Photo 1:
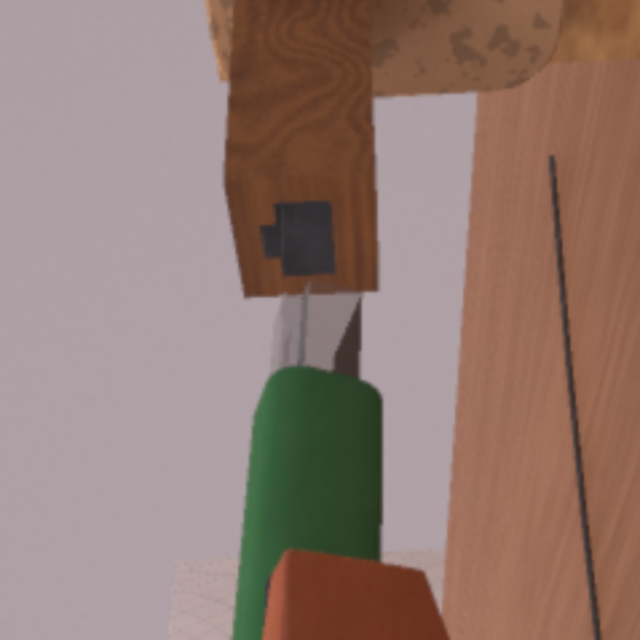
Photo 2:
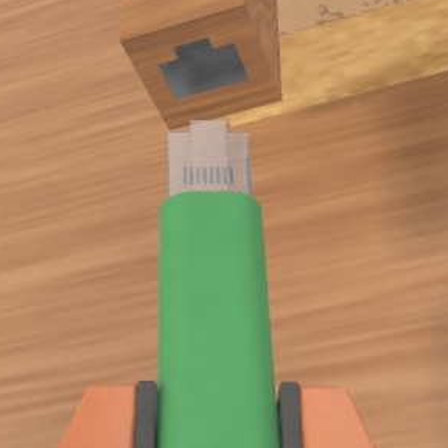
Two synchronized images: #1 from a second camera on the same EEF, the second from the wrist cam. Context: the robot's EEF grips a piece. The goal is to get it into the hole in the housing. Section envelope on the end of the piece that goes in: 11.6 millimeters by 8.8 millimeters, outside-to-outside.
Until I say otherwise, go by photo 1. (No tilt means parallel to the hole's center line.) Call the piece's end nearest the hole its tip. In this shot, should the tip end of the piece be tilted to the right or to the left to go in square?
It should be tilted to the left.
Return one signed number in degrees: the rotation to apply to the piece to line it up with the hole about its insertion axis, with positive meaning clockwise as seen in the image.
-20.9
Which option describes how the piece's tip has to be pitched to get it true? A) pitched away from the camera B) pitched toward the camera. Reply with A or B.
B
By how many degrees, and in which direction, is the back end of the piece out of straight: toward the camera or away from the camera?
2.4°, toward the camera
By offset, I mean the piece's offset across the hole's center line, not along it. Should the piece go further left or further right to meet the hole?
left
